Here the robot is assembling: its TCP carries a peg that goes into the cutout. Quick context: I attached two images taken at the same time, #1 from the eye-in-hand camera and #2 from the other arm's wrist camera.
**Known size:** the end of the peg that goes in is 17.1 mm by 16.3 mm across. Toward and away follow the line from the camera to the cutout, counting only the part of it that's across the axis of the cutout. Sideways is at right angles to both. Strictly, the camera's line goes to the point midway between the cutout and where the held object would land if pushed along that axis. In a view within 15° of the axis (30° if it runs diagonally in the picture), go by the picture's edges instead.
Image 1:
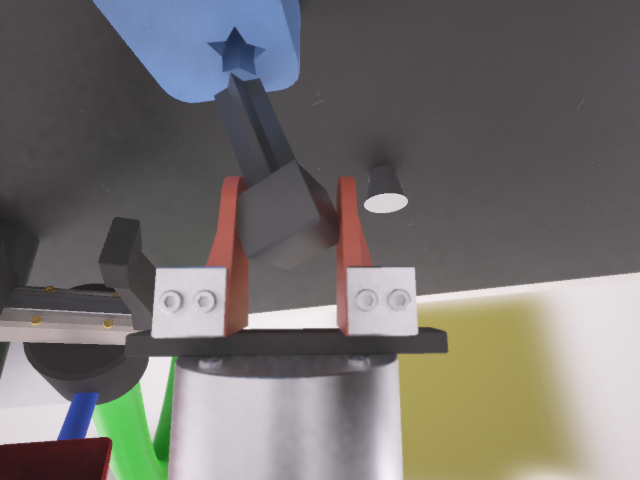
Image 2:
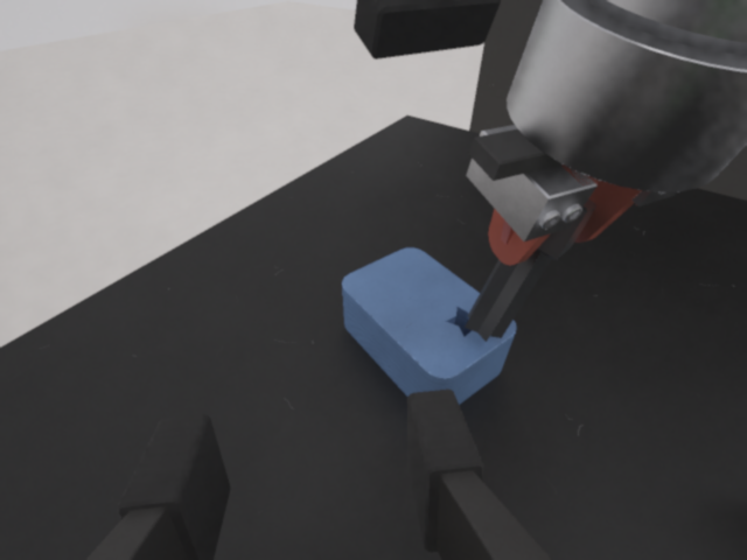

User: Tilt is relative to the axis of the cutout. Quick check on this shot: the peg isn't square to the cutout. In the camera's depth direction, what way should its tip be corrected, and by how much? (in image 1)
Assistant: Toward the camera, 8°

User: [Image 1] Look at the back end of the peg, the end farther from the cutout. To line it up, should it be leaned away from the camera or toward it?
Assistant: Away

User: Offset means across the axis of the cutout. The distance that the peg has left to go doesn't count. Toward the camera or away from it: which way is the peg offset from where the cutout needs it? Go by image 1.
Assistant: Away

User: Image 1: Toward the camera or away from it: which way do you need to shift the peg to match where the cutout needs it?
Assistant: Toward

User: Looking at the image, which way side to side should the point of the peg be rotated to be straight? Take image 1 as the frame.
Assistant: Right

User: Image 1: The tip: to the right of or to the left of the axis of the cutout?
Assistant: Right

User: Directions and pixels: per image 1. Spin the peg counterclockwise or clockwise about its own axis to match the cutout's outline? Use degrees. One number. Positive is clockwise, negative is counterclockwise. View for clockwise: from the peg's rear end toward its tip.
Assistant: 13

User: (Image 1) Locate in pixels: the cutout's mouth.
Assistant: x=237, y=54

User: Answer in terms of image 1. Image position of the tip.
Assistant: x=239, y=92

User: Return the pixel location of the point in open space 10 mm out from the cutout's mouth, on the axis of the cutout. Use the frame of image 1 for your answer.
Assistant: x=235, y=77

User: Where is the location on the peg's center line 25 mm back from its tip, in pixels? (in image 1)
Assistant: x=260, y=146

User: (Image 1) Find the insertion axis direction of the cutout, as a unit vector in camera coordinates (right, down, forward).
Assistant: [-0.01, -0.93, 0.36]

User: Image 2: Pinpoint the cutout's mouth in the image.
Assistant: x=467, y=321

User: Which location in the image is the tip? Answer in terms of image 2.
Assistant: x=481, y=328

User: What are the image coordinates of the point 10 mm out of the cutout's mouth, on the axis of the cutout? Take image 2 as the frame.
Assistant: x=471, y=305

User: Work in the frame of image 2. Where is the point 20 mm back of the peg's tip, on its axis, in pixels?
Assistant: x=503, y=291

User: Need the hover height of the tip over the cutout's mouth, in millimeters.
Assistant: 6.2

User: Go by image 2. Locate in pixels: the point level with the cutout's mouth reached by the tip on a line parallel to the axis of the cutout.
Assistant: x=479, y=338

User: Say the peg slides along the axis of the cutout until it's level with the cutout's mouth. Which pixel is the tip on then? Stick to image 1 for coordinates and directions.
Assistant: x=240, y=79
